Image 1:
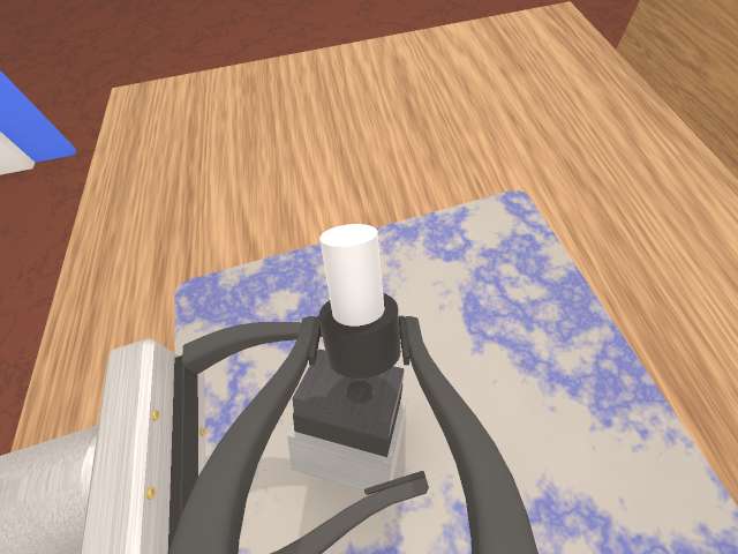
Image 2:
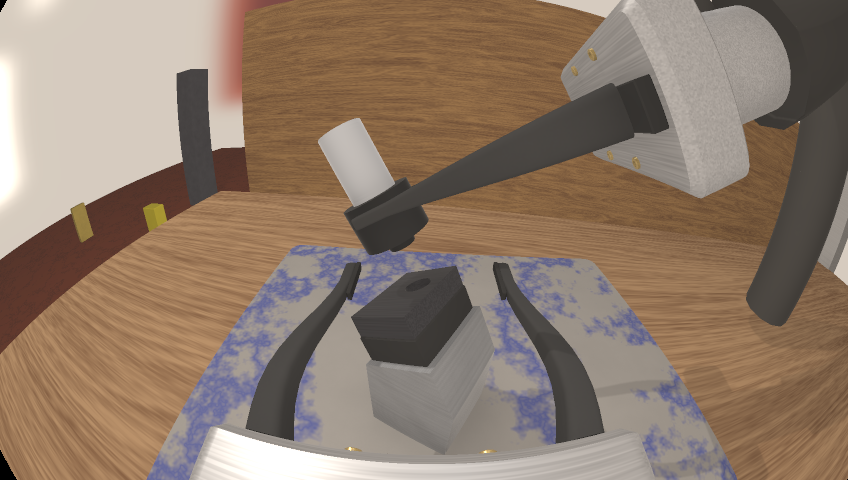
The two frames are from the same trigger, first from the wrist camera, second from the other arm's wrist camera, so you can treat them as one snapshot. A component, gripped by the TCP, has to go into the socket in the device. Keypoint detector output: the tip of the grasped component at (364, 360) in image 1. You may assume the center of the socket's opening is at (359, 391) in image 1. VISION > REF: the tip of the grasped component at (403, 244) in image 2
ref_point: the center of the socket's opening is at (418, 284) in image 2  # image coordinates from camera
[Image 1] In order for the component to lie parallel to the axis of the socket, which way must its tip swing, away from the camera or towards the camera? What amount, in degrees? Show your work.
Tip at (364, 360)
50 mm back along its center line: (353, 269)
If it were straight, that would be at (369, 274)
The difference has a component of 5.2 px away from the camera
At about 1.3 px/mm, that's 5.2 / 1.3 = 4.0 mm
Its tail end leans asin(4.0 / 50) = 5° that way, so its tip points towards the camera
Answer: away, 5°

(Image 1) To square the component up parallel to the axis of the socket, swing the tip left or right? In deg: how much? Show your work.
Tip at (364, 360)
50 mm back along its center line: (353, 269)
If it were straight, that would be at (369, 274)
The difference has a component of 17.1 px left
At about 2.4 px/mm, that's 17.1 / 2.4 = 7.1 mm
Its tail end leans asin(7.1 / 50) = 8° that way, so its tip points right
Answer: left, 8°
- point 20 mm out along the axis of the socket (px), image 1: (361, 364)
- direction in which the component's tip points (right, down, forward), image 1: [0.10, 0.88, 0.47]
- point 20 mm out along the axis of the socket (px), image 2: (403, 250)
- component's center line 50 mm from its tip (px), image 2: (354, 158)
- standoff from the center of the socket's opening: 22.4 mm
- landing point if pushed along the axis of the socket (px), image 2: (418, 283)
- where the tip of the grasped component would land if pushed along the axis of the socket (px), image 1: (363, 391)
